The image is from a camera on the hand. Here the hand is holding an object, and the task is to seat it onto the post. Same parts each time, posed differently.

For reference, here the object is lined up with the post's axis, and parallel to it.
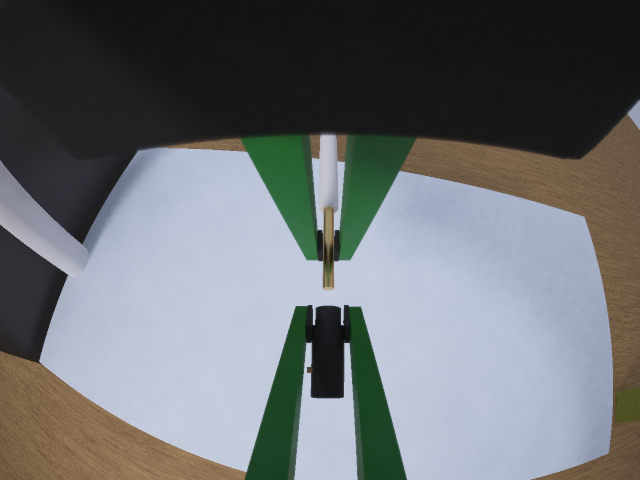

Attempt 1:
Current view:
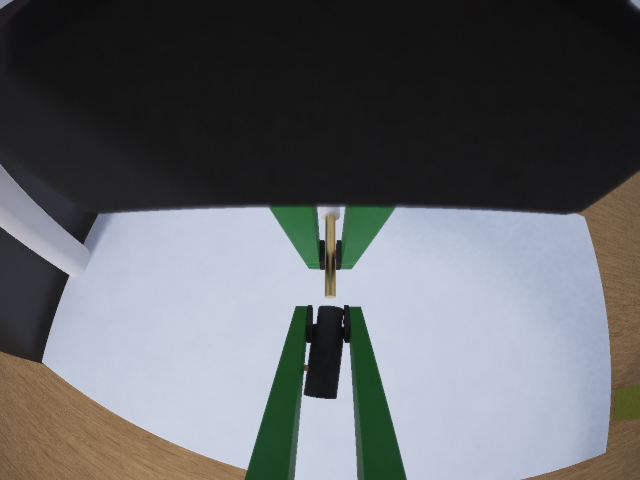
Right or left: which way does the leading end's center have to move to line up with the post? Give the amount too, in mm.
0 mm
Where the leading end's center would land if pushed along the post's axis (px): (331, 295)
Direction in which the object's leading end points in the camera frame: [0.13, -0.89, 0.43]

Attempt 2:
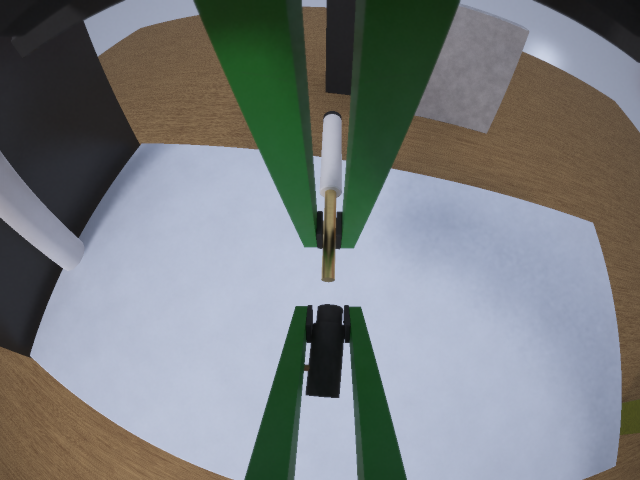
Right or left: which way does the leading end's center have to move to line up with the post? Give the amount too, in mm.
1 mm left
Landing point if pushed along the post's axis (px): (330, 293)
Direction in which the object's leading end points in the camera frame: [0.09, -0.86, 0.50]

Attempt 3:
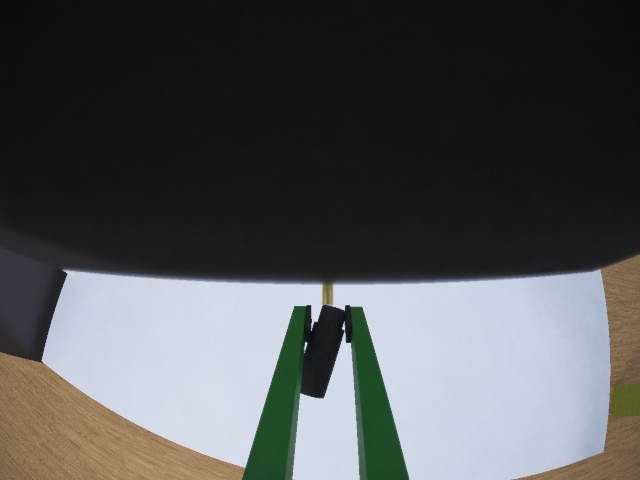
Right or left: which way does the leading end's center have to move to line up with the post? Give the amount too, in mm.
3 mm left
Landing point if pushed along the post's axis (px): (334, 304)
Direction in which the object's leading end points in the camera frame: [0.29, -0.89, 0.36]

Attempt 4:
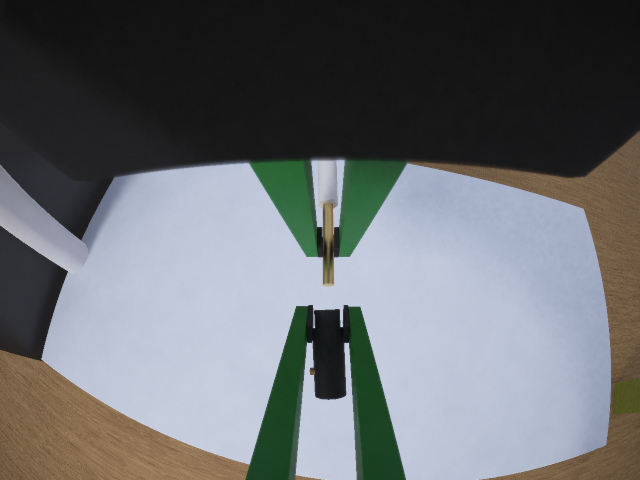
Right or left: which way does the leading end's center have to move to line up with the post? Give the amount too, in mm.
1 mm right
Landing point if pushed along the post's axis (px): (326, 284)
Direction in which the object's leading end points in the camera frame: [-0.04, -0.97, 0.24]

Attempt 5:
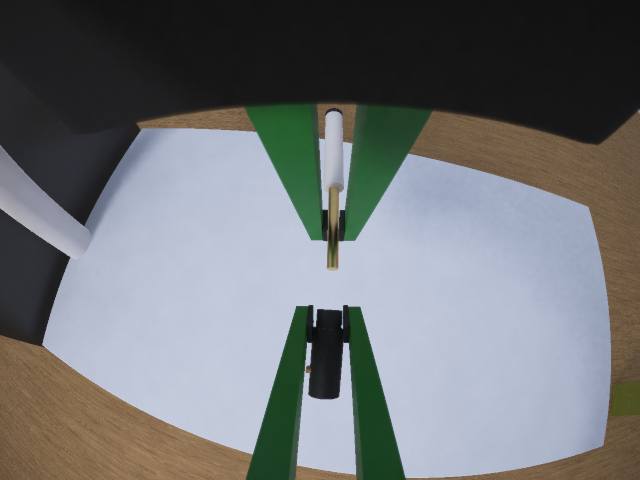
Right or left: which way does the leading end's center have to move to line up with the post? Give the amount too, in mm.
1 mm right
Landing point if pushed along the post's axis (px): (330, 270)
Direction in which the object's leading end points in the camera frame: [0.07, -0.97, 0.23]

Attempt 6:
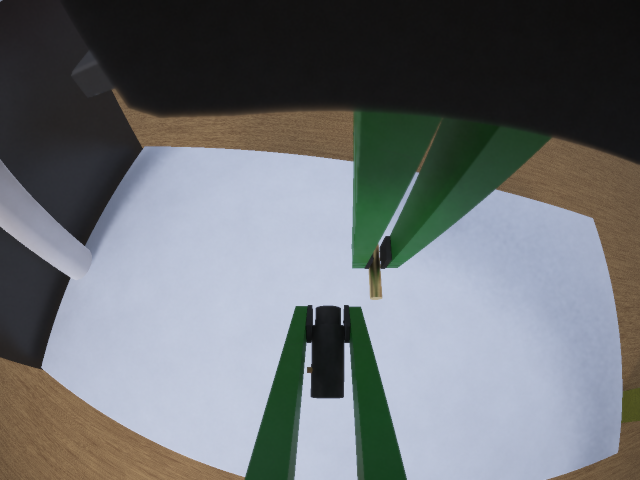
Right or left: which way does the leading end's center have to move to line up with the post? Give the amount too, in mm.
23 mm right
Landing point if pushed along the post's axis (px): (328, 303)
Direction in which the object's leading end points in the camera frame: [0.02, -0.89, 0.45]

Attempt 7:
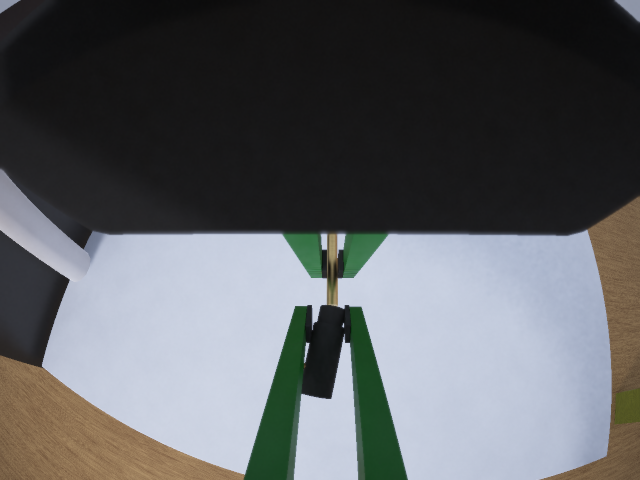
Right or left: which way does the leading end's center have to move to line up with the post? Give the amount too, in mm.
0 mm
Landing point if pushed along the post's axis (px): (332, 302)
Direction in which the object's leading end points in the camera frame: [0.20, -0.88, 0.44]
